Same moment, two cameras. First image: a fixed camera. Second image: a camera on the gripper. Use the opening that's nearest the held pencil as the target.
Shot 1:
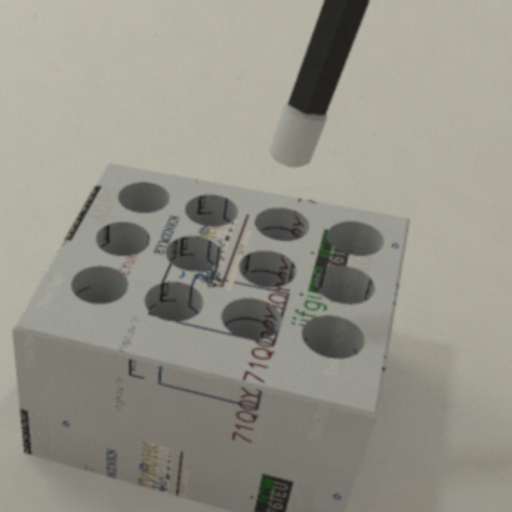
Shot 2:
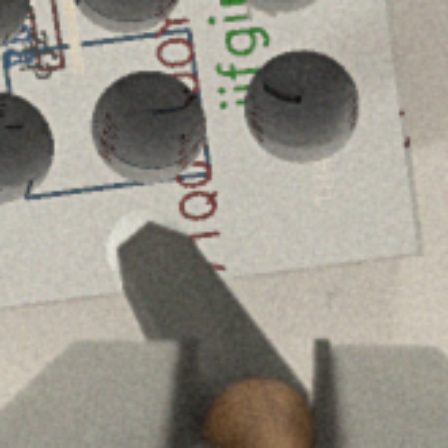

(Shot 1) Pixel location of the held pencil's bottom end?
[287, 159]

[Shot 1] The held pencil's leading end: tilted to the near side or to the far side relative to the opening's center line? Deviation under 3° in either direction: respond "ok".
Near side

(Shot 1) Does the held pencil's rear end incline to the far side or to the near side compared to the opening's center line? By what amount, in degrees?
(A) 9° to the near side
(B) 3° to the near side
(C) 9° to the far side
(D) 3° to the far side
C

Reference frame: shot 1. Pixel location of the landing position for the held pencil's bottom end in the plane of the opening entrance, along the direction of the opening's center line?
[258, 323]

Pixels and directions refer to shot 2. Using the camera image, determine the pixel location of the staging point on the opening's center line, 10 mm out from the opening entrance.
[144, 150]

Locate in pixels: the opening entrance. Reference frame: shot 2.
[148, 127]

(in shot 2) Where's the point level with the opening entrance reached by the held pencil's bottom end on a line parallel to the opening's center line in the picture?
[165, 134]

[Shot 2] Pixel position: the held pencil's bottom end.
[147, 248]

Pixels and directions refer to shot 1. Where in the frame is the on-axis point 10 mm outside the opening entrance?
[257, 285]

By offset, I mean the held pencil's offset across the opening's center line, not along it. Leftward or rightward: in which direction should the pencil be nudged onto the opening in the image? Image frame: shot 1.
Leftward

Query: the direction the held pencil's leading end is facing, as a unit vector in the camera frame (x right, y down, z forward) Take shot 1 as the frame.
[-0.17, 0.75, 0.64]

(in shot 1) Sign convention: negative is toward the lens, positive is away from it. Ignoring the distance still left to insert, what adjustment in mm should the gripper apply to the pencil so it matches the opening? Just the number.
1

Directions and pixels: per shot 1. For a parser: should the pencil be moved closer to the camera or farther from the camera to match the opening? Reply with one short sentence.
It should be moved farther from the camera.

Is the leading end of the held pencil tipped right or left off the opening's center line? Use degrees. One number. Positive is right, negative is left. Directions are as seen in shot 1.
-9

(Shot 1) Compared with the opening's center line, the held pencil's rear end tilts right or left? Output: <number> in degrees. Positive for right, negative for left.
9

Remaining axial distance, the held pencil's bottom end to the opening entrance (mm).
43 mm

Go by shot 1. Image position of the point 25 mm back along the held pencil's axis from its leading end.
[335, 29]

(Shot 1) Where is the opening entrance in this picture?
[251, 318]

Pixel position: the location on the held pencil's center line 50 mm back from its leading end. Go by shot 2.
[195, 327]
